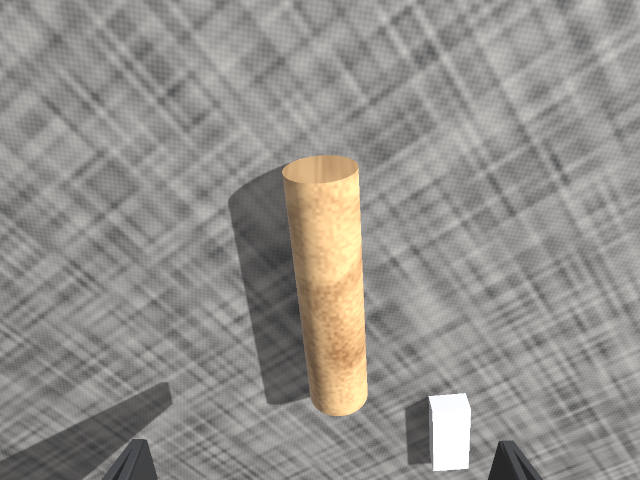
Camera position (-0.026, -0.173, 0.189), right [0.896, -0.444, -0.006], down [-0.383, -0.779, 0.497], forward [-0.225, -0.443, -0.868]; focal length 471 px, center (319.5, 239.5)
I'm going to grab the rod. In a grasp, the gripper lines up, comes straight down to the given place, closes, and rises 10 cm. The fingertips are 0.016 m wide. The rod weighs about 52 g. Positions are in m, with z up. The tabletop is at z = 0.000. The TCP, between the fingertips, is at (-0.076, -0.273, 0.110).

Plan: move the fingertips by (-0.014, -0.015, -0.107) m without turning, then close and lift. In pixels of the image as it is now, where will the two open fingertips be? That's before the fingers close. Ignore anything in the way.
(217, 285) and (403, 285)

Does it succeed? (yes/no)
yes
